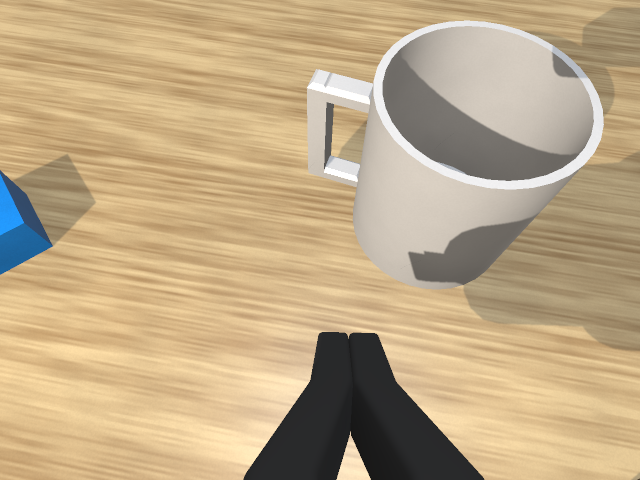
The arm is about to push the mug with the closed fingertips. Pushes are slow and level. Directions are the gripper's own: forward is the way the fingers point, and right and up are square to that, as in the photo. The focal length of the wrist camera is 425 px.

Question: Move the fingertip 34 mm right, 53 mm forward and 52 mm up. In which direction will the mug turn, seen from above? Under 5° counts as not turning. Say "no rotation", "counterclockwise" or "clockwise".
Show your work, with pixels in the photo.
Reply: The push goes from (347, 360) to (431, 172).
In the photo, it goes mostly up.
The center of mass is at (434, 175). Projected to the push's height, it's at (454, 127).
The push's line passes through the center of mass.
Pushing up, through the center of mass, slides it with almost no turn.
Answer: no rotation
